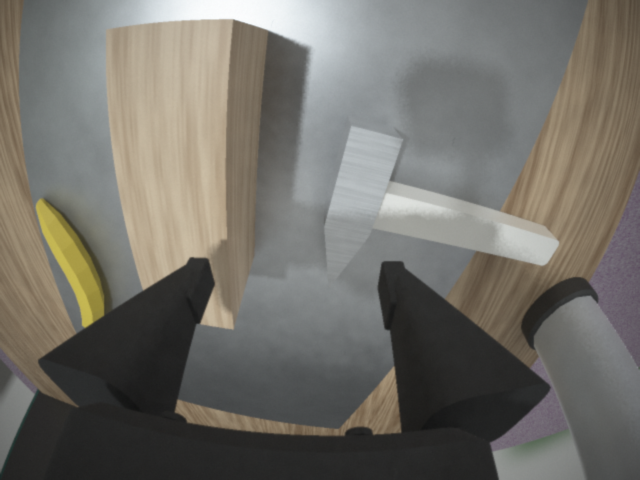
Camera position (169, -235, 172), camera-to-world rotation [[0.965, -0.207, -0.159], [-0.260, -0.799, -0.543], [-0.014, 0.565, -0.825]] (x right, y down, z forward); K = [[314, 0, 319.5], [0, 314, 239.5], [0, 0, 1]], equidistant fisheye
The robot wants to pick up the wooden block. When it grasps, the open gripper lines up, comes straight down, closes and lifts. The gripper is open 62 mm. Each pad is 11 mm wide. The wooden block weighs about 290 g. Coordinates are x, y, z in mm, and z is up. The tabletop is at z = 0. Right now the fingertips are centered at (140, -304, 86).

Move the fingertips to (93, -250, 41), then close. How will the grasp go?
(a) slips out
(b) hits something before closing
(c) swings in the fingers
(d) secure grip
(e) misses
b

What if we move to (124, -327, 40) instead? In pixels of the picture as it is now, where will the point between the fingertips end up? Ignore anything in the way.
(286, 254)

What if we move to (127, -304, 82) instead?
(264, 272)

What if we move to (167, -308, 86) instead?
(371, 267)

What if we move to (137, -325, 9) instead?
(310, 216)
